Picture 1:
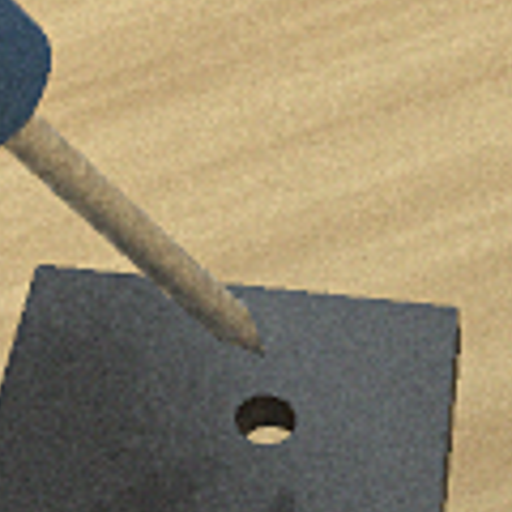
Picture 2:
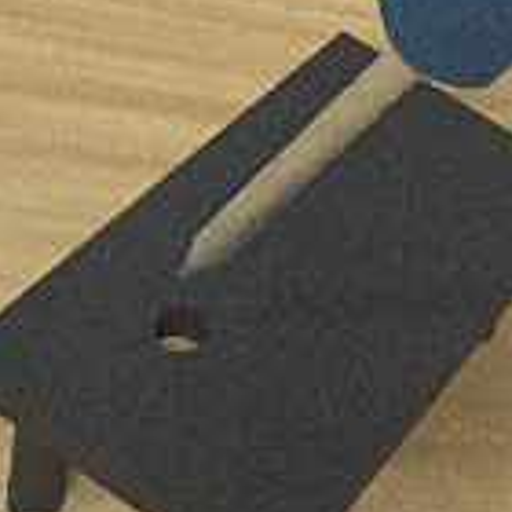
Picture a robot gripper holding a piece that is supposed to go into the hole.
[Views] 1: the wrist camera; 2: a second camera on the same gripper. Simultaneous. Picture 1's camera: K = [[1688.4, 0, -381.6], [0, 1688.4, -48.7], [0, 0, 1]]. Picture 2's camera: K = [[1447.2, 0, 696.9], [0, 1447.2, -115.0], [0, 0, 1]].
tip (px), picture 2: (182, 275)
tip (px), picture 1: (263, 352)
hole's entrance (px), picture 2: (181, 329)
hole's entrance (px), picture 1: (265, 418)
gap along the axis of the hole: 7.4 mm
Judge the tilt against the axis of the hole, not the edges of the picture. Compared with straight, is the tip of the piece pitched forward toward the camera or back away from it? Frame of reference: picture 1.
The tip is pitched back away from the camera.
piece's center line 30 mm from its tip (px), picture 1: (29, 137)
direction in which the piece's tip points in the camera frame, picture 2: [-0.67, 0.62, 0.41]
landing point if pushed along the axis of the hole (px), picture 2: (171, 329)
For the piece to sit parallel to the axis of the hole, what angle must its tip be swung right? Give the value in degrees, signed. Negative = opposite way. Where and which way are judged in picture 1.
-23.1
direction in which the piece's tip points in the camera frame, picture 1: [0.68, 0.58, 0.45]
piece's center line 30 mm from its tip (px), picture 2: (393, 71)
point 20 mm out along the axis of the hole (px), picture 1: (231, 244)
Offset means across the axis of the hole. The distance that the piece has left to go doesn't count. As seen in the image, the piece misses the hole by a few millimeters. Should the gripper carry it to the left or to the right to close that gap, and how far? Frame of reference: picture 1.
To the left, 0.7 mm
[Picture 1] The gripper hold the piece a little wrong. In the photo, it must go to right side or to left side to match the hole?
Left side
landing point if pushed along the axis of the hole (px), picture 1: (274, 413)
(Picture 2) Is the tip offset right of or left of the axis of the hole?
left
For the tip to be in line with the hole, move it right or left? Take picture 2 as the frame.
right
